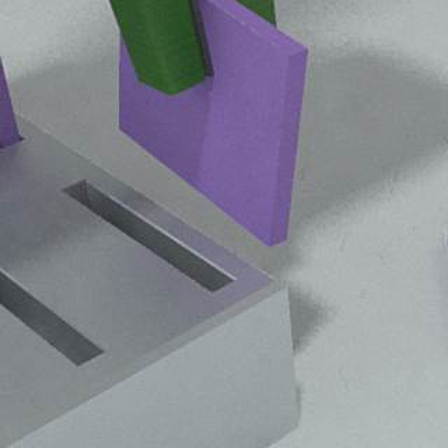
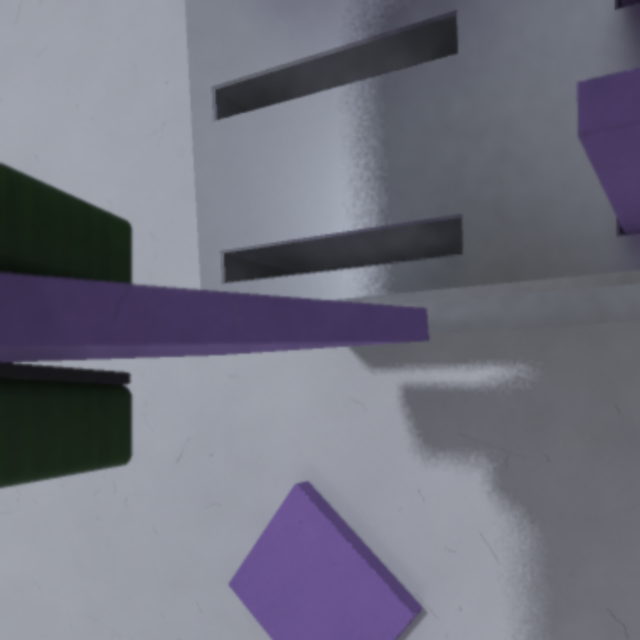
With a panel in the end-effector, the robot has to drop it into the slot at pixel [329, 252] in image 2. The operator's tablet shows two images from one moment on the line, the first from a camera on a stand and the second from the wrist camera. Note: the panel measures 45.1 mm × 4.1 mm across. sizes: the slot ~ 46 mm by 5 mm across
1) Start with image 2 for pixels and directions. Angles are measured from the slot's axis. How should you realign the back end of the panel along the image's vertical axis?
Tilt it up
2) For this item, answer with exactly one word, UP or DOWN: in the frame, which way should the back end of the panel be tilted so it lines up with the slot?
UP
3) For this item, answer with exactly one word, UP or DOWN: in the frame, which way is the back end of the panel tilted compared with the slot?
DOWN
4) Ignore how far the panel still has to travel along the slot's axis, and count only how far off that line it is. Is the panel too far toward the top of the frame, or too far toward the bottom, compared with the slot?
Too far toward the bottom
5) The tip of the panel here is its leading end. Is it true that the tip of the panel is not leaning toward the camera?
No
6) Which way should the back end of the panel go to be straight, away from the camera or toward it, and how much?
Toward the camera, 6 degrees.
